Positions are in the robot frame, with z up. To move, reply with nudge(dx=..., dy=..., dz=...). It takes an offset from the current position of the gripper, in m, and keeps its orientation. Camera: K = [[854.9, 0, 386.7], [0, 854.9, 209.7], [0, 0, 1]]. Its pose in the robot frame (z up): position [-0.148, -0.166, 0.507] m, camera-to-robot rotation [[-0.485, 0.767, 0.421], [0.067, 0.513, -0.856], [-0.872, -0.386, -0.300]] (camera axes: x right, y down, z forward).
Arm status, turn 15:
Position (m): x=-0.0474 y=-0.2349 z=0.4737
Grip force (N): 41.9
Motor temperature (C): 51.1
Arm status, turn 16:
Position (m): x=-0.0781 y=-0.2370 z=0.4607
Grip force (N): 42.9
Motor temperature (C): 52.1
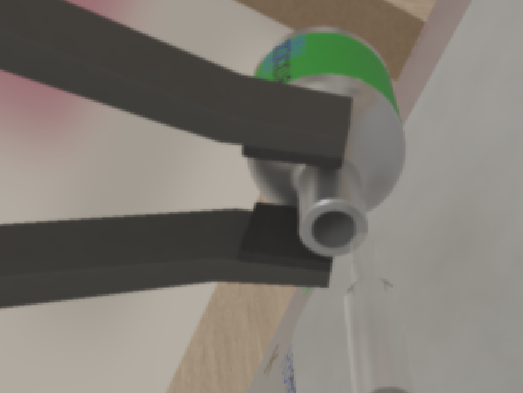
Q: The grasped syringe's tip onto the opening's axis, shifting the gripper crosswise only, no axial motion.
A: nudge(dx=0.0028, dy=0.0002, dz=0.0043)
